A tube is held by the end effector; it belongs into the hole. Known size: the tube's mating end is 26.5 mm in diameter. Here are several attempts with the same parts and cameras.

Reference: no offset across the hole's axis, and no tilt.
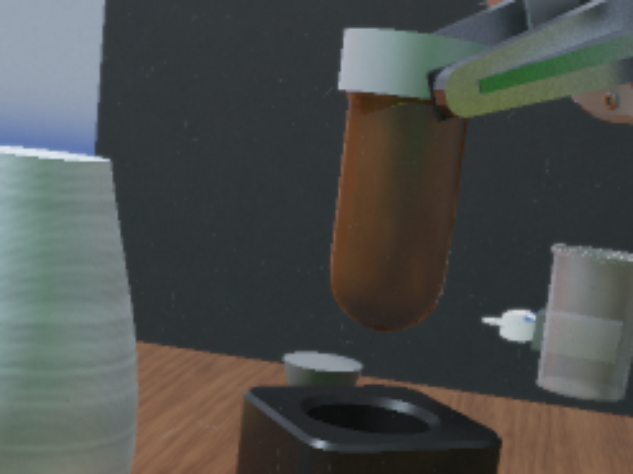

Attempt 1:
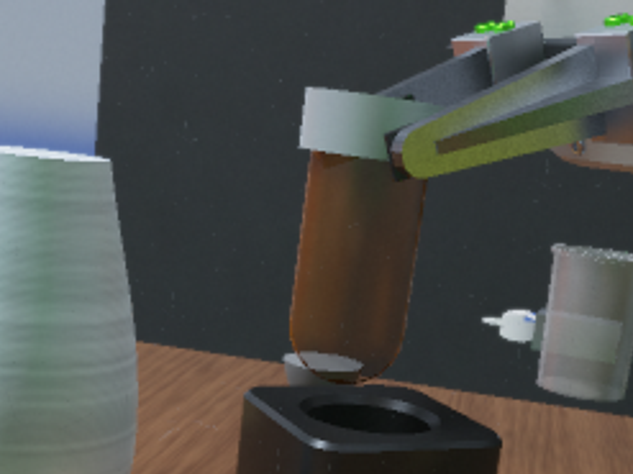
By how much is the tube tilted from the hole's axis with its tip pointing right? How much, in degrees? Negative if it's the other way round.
-1
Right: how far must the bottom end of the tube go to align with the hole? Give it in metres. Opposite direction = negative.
+0.0078
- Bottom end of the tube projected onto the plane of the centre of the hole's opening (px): (336, 410)

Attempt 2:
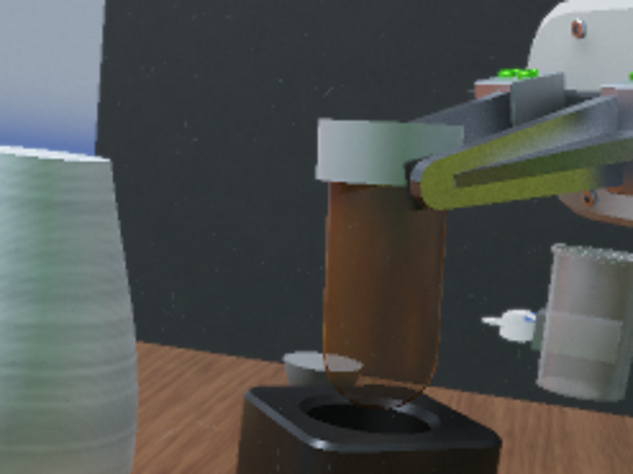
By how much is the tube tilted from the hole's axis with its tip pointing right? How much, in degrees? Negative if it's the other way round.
+4
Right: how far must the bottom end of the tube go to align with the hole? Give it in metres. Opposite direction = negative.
-0.0016
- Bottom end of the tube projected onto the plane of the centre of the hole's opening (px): (376, 416)

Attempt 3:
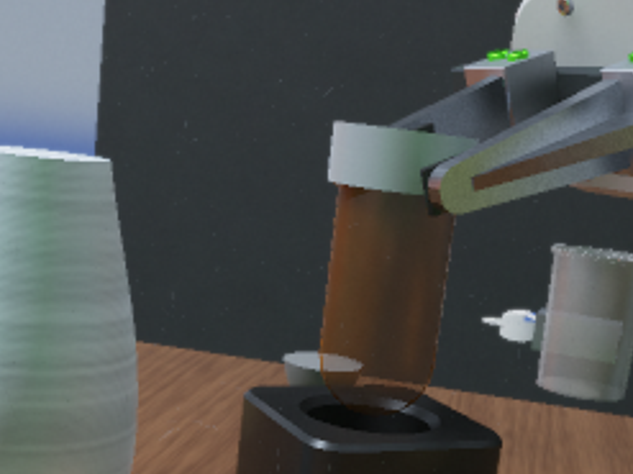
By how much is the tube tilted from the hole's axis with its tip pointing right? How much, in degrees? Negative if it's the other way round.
0
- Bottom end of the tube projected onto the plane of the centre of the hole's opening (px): (369, 415)

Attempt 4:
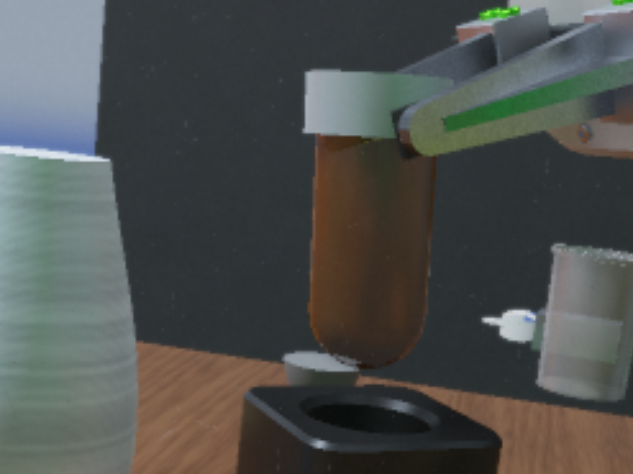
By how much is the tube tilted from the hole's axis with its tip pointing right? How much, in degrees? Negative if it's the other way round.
+4
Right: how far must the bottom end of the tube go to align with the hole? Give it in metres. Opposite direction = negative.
+0.0026
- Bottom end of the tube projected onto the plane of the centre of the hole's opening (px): (358, 414)

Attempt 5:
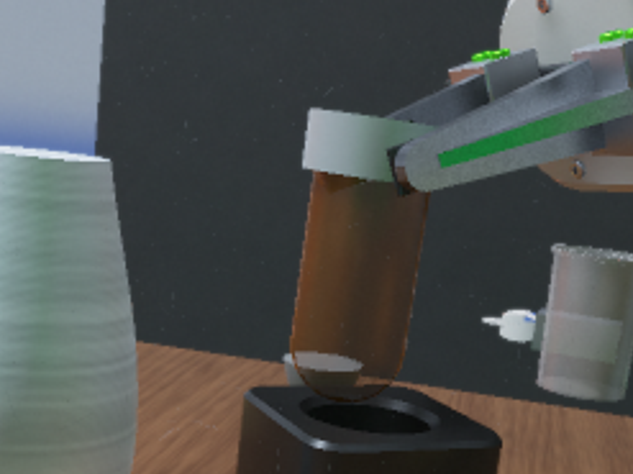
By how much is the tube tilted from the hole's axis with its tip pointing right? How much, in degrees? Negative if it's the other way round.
-1
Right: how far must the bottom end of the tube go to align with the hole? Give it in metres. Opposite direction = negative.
+0.0073
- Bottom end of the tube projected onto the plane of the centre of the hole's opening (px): (338, 409)

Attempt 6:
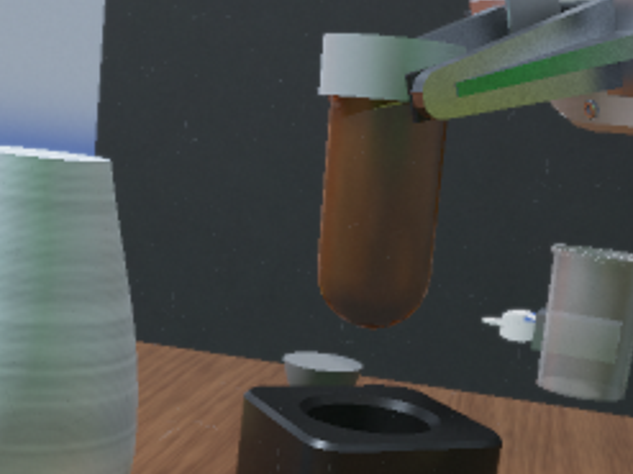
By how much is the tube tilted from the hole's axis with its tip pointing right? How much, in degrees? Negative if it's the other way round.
+2
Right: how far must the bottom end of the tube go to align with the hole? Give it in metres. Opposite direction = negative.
+0.0027
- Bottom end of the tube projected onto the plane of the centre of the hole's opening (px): (359, 406)
